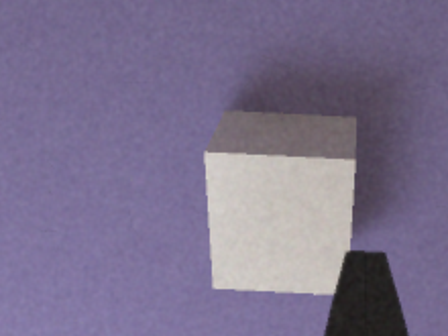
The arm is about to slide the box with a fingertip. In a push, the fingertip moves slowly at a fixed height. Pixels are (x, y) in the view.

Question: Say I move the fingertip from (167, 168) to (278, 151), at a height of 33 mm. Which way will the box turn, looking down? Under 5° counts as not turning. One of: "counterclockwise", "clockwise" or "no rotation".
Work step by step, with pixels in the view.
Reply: In the view, it goes mostly right.
The center of mass is at (285, 202). Projected to the push's height, it's at (282, 217).
The push's line passes above the center of mass.
Pushing right, above the center of mass, turns it clockwise.
Answer: clockwise
